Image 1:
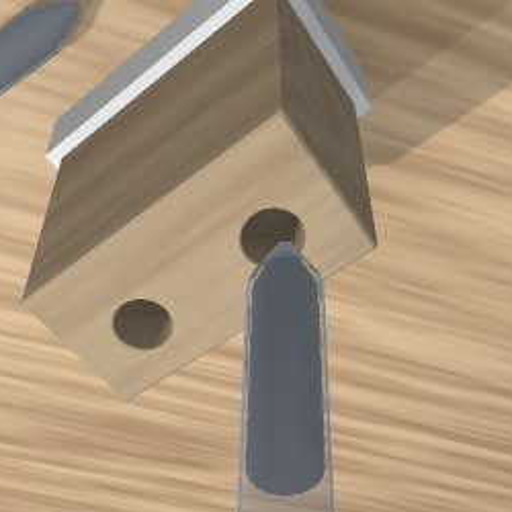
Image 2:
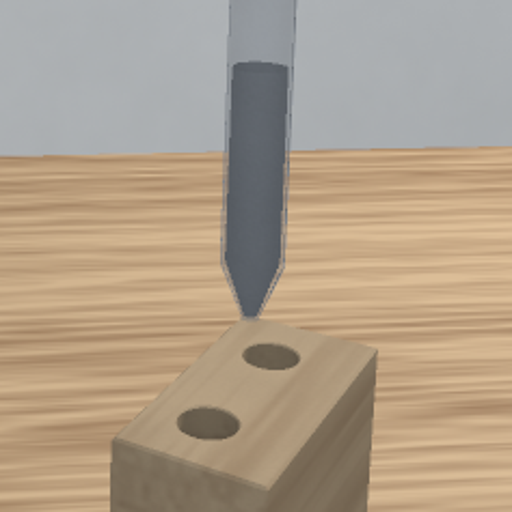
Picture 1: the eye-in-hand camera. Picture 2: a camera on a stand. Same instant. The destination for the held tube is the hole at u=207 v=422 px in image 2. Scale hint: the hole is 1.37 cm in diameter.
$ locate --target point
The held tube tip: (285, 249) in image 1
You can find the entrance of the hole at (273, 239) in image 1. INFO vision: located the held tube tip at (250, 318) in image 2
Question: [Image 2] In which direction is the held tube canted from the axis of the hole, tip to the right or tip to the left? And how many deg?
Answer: 0°
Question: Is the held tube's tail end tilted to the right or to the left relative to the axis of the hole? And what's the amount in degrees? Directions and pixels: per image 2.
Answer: 0°
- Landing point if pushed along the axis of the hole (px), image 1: (281, 159)
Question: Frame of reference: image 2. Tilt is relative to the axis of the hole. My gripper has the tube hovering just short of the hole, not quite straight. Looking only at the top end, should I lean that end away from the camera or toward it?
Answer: Toward the camera.
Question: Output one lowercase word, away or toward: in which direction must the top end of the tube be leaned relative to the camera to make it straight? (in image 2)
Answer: toward
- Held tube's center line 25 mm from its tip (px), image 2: (254, 199)
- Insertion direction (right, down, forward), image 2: [-0.01, 0.98, 0.20]
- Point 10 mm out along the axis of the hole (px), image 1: (274, 266)
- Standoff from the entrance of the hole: 32 mm
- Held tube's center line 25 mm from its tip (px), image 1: (285, 342)
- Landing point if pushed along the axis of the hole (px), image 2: (243, 464)
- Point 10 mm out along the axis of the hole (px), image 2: (209, 380)
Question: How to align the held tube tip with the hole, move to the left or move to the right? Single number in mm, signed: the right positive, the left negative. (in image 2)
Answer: -8
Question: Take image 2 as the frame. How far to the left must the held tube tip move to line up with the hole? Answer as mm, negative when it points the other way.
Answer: 8
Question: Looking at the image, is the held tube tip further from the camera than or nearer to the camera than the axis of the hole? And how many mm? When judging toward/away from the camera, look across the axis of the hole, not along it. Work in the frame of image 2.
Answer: Nearer, 15 mm
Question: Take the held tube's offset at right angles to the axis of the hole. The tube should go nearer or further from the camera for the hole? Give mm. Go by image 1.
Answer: Further, 17 mm.
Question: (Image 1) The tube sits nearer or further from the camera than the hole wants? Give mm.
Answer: Nearer, 17 mm.
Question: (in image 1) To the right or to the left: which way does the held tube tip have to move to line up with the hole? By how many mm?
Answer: Left, 2 mm
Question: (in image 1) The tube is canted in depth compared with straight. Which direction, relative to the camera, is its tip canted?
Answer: Toward the camera
